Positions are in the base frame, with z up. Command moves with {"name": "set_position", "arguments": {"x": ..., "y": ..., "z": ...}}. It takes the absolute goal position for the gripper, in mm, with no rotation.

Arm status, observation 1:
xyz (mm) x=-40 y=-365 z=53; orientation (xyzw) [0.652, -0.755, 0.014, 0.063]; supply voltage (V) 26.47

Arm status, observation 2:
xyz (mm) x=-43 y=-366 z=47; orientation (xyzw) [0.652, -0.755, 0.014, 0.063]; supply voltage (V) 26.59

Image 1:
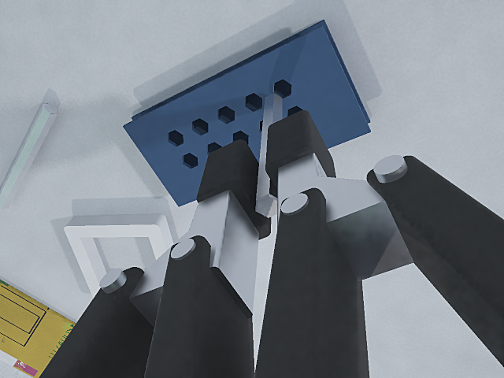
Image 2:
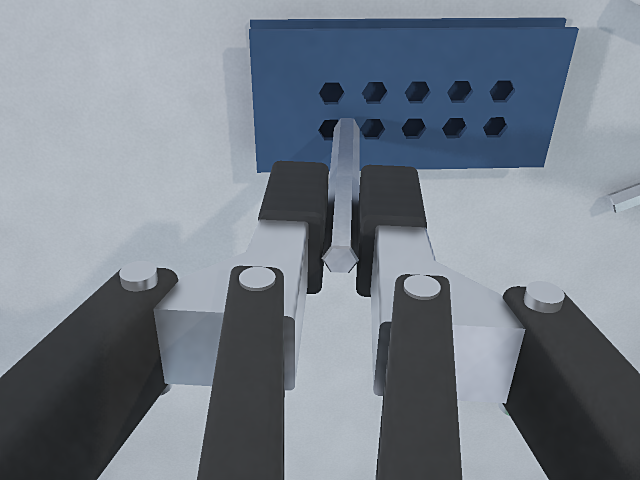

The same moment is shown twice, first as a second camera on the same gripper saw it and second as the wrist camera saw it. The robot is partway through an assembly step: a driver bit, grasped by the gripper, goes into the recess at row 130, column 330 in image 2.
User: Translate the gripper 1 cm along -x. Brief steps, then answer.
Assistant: Now at x=-43 y=-366 z=47
Move by x=-10 y=0 z=0
x: -43 - 10 = -53
y: -366 + 0 = -366
z: 47 + 0 = 47
Answer: {"name": "set_position", "arguments": {"x": -53, "y": -366, "z": 47}}

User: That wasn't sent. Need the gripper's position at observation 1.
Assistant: x=-40 y=-365 z=53
